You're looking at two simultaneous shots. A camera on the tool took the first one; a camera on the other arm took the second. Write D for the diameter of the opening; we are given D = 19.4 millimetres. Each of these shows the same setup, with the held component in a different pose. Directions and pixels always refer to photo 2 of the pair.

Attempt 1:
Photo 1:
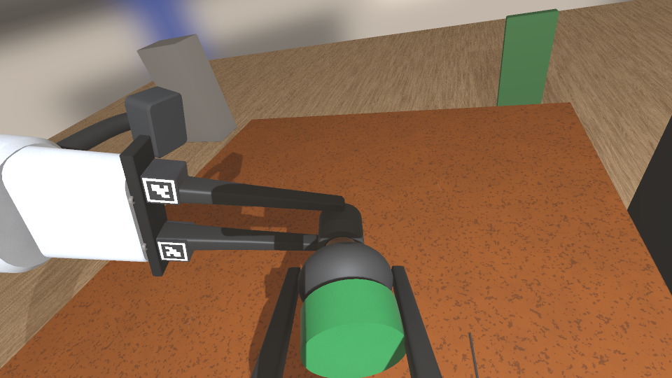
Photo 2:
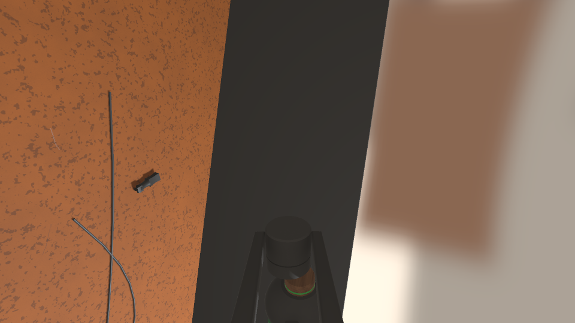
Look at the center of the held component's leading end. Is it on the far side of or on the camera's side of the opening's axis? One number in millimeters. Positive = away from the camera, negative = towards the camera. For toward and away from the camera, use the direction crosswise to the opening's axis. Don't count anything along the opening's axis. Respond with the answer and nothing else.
-1
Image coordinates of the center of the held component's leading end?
[299, 274]
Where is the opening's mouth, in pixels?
[288, 263]
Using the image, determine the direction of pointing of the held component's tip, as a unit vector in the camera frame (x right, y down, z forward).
[-0.02, -0.92, -0.40]
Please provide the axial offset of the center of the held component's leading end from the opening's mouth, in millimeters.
7 mm

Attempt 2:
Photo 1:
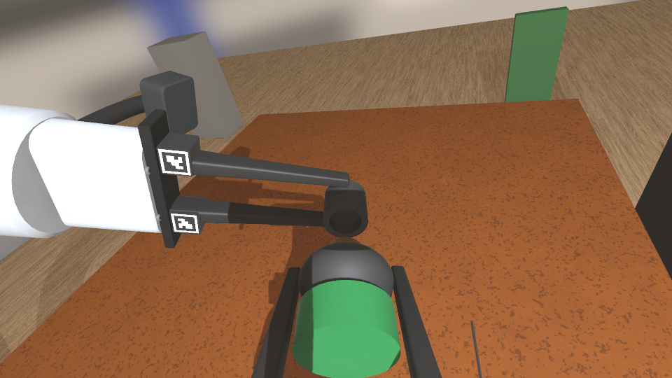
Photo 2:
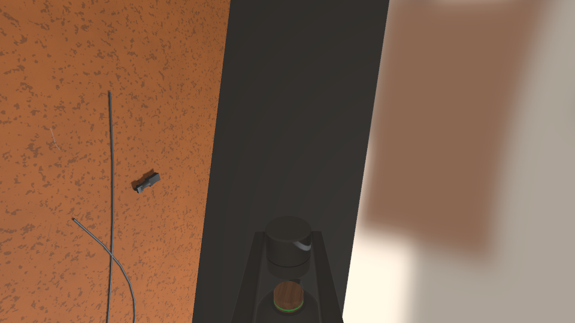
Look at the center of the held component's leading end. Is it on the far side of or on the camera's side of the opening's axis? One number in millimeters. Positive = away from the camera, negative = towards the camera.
0
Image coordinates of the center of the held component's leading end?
[288, 291]
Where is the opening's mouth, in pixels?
[288, 263]
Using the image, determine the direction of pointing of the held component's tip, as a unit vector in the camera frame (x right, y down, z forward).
[-0.01, -0.94, -0.33]
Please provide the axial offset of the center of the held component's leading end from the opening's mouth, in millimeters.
22 mm

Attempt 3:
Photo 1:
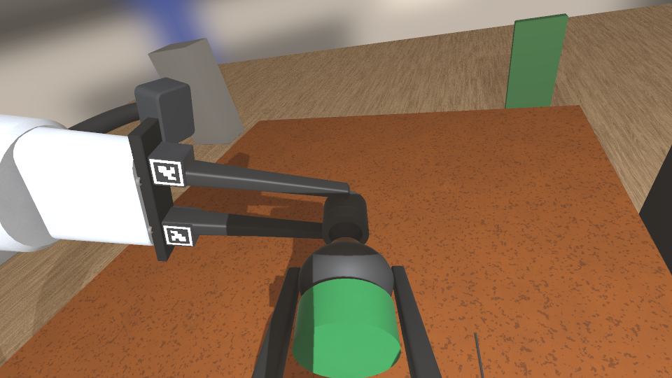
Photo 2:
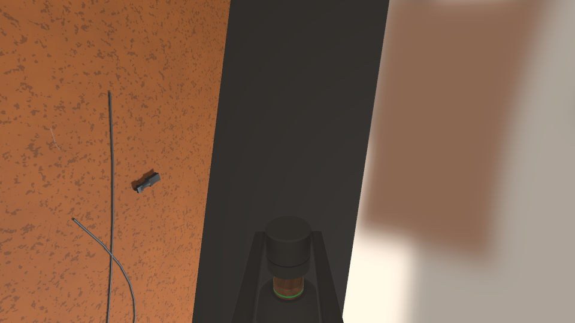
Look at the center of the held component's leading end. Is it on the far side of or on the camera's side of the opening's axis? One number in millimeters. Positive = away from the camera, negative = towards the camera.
0
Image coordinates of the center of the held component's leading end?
[288, 278]
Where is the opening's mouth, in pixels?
[288, 263]
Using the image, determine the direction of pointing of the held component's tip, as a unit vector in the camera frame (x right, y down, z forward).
[-0.01, -0.94, -0.33]
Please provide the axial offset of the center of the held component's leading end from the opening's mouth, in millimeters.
11 mm

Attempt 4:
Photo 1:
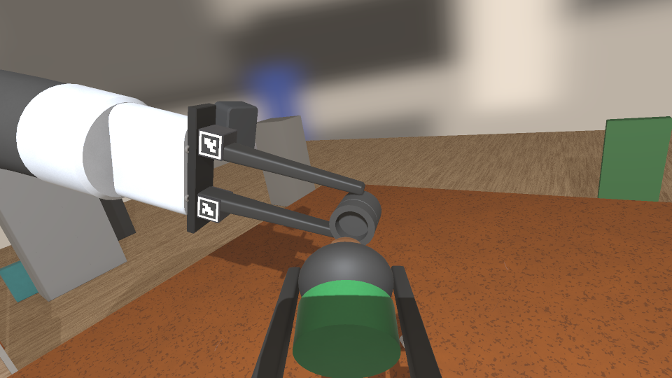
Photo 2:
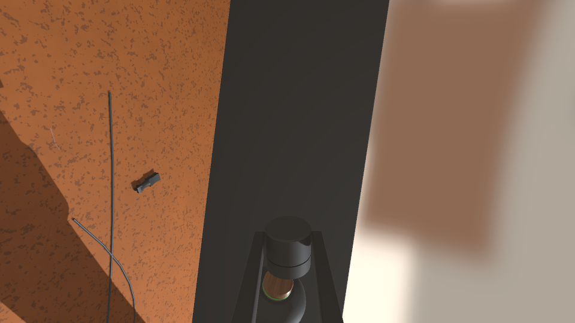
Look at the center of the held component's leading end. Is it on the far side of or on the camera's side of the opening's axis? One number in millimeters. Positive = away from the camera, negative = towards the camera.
2
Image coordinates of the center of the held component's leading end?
[279, 280]
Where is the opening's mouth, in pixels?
[288, 263]
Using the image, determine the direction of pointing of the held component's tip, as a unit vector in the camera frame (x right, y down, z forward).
[0.21, -0.78, -0.59]
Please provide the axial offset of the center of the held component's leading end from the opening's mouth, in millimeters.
14 mm
